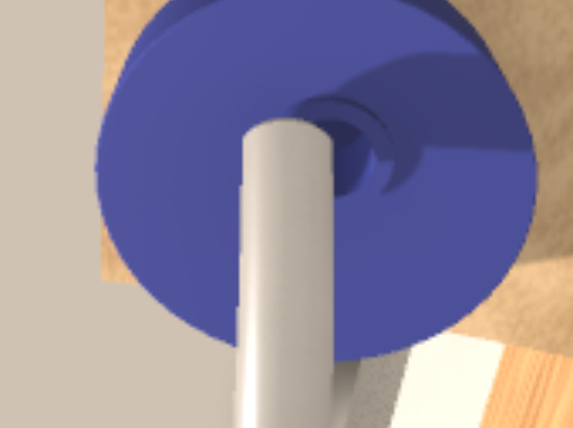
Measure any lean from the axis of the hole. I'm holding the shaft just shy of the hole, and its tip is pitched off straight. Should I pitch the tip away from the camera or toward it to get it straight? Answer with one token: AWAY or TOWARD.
AWAY
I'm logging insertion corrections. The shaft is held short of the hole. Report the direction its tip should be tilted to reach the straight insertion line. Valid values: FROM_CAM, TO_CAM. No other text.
FROM_CAM
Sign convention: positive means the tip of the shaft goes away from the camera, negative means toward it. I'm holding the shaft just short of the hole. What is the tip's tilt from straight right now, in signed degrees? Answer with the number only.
-33
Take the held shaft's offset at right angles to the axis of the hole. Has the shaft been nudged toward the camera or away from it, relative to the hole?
Toward it
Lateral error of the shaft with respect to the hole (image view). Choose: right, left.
Left
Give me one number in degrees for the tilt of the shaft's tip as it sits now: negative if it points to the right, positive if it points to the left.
-2°
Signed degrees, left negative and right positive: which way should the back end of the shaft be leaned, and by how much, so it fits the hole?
+2°
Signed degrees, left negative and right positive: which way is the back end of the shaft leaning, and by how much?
-2°
